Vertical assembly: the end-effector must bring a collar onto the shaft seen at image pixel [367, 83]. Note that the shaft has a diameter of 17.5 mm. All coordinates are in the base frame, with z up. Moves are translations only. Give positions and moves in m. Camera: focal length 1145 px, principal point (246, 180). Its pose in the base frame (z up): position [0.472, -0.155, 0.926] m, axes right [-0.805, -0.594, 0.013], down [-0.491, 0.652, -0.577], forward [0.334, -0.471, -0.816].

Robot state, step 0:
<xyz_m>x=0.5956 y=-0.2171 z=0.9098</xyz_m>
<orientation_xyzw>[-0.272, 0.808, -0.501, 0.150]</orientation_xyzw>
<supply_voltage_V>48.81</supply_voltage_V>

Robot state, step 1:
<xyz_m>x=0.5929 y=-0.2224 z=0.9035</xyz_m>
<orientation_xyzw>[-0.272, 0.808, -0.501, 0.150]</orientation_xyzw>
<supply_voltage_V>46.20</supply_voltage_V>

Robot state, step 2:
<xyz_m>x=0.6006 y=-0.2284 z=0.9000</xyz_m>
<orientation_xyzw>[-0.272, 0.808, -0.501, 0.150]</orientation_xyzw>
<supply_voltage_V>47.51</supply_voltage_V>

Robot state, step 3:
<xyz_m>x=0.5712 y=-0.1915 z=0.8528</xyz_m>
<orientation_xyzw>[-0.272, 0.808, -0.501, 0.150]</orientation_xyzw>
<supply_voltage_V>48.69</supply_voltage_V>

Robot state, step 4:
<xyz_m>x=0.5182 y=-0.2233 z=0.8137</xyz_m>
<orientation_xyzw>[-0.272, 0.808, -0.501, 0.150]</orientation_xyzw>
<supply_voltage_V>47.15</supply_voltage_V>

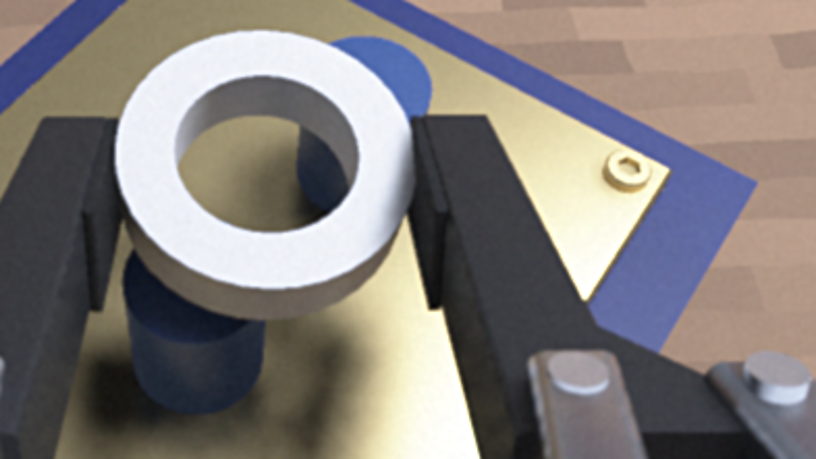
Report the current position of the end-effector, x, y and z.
x=0.5182 y=-0.2233 z=0.8137
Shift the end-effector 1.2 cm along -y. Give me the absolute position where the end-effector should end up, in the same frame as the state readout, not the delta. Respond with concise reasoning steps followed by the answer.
Now at x=0.5182 y=-0.2233 z=0.8137
Move by x=0.0000 y=-0.0120 z=0.0000
x: 0.5182 + 0.0000 = 0.5182
y: -0.2233 - 0.0120 = -0.2353
z: 0.8137 + 0.0000 = 0.8137
Answer: x=0.5182 y=-0.2353 z=0.8137
